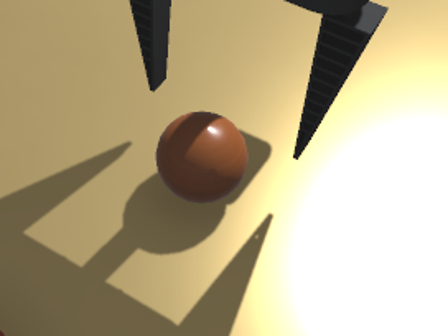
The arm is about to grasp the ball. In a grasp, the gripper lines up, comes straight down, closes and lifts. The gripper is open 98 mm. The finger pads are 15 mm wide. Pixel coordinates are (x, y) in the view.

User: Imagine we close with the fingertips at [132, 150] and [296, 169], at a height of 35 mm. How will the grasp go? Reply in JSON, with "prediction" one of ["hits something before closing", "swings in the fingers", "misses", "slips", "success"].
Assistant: {"prediction": "success"}
